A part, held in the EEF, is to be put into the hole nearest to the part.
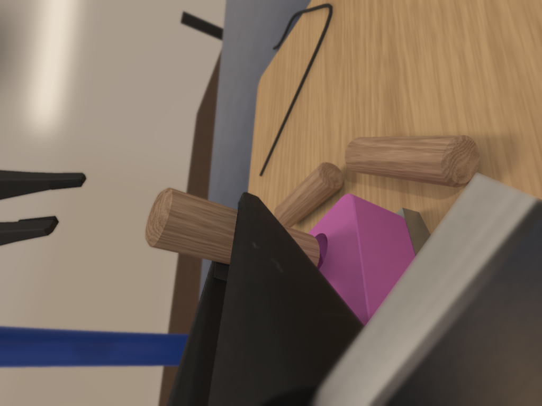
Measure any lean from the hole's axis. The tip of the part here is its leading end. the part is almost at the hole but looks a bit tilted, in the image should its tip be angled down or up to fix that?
its tip should be angled down.

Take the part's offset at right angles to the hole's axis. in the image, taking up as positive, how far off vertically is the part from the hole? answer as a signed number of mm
-3.4 mm

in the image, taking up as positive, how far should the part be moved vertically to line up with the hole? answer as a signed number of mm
+3.4 mm

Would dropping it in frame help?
No

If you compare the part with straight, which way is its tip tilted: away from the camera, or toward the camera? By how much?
Away from the camera, 17 degrees

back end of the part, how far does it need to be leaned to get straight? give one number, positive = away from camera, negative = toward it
+17°

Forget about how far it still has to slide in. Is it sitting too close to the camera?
Yes

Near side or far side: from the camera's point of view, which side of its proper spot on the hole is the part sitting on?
Near side
